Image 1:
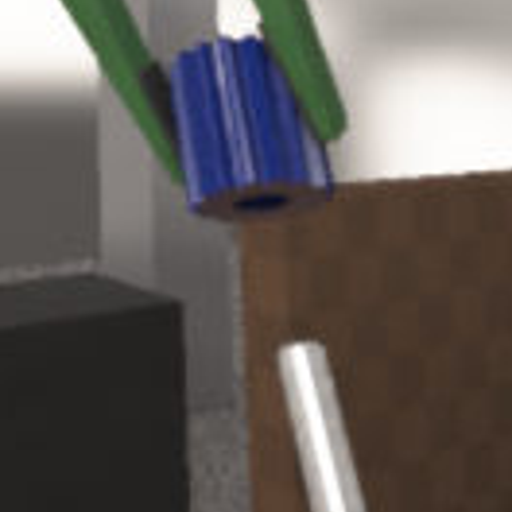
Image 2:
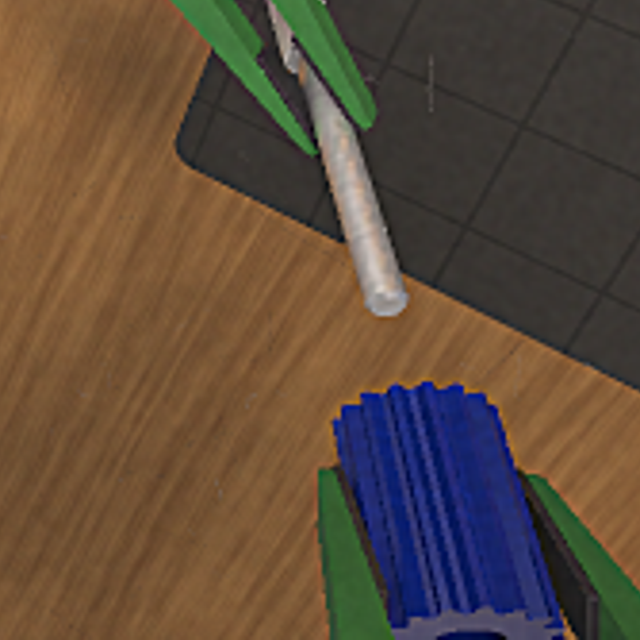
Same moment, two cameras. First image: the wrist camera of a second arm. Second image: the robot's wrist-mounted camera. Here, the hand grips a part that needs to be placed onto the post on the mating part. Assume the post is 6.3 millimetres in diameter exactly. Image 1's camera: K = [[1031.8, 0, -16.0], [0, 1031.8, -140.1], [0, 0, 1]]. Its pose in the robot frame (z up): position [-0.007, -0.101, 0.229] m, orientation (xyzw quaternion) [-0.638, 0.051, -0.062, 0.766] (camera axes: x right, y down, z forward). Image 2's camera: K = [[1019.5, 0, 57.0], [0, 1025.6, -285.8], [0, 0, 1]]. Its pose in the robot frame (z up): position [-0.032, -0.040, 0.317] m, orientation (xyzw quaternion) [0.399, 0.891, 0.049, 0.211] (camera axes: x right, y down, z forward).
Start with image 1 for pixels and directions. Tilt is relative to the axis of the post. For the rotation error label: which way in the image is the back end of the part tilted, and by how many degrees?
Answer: Right, 3°
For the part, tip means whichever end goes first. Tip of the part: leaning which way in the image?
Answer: Left
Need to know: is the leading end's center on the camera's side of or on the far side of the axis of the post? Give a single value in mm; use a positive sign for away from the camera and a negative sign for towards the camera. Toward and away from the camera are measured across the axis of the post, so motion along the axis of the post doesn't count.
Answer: -7.7
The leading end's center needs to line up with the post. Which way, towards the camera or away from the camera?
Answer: Away
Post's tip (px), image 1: [299, 346]
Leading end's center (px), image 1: [261, 202]
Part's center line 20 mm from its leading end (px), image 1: [237, 69]
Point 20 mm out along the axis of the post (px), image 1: [263, 200]
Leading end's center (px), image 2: [414, 421]
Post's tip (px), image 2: [388, 307]
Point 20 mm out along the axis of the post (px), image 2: [438, 469]
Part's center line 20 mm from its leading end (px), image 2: [465, 628]
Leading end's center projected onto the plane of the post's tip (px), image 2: [372, 282]
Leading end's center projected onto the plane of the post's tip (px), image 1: [293, 334]
